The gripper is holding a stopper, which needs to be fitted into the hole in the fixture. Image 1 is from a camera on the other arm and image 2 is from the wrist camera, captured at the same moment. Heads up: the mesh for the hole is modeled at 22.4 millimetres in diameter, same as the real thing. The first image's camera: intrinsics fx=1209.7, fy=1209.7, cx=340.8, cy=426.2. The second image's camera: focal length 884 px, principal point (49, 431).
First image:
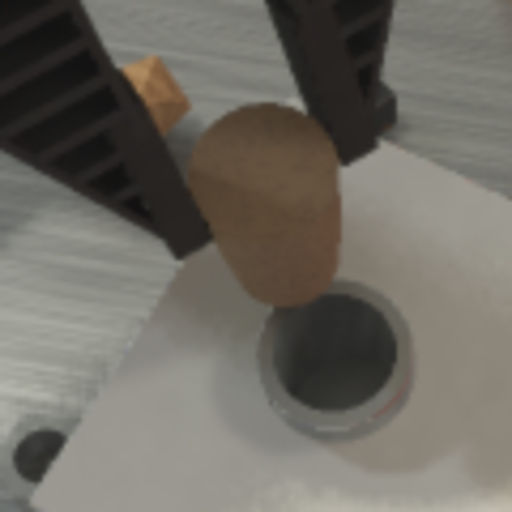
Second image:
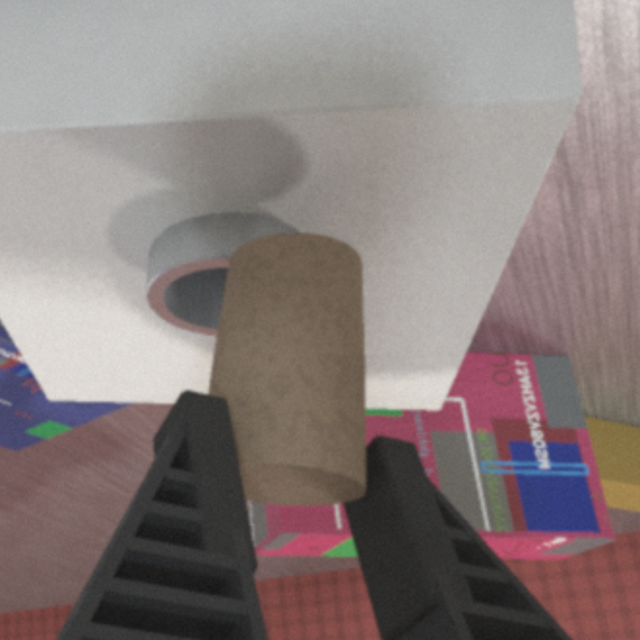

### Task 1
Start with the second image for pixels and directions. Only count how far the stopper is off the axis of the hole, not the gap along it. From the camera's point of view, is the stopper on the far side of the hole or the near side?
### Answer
The near side
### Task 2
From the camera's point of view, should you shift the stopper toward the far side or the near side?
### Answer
The far side
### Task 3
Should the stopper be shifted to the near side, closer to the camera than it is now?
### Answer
No
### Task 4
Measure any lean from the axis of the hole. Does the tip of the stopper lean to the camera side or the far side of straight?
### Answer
It leans to the camera side, by 3°.
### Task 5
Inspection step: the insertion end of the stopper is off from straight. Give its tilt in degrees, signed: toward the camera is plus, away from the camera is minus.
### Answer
3°
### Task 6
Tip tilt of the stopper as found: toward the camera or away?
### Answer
As found, the tip is tilted 3° toward the camera.
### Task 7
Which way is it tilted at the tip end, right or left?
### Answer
right
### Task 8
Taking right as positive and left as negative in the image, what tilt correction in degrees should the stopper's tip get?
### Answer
-2°
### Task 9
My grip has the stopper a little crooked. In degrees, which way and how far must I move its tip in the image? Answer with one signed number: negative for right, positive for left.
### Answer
2°
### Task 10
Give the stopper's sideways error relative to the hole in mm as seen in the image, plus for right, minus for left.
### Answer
+10.4 mm
